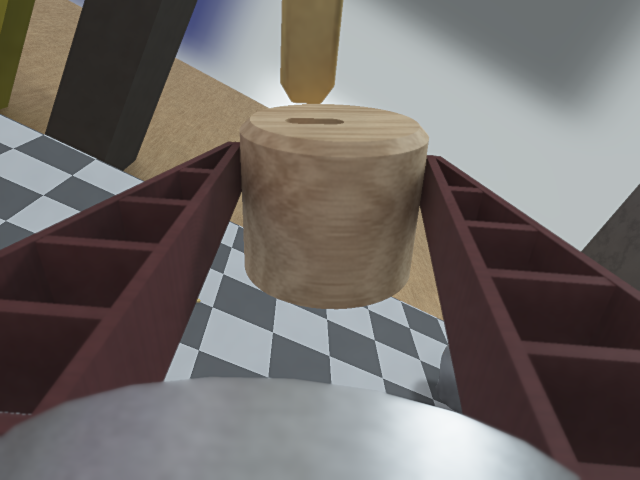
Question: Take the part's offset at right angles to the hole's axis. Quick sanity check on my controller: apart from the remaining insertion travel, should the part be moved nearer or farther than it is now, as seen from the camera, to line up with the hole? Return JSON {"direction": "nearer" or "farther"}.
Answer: {"direction": "farther"}
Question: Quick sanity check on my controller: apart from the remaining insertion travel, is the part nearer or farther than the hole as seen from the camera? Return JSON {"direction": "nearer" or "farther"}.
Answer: {"direction": "nearer"}
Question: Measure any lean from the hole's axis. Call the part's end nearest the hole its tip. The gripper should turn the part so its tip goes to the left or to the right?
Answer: So the tip goes to the right.
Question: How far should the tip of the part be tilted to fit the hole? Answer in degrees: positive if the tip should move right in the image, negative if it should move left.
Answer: +2°
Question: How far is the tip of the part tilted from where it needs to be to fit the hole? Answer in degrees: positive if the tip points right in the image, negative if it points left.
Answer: -2°
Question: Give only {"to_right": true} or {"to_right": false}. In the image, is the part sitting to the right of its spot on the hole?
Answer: {"to_right": false}
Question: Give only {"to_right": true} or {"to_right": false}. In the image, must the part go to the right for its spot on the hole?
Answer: {"to_right": true}
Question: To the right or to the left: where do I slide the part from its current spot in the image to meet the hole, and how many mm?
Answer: To the right, 2.0 mm
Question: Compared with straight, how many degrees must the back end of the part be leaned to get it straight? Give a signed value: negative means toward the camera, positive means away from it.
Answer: +15°
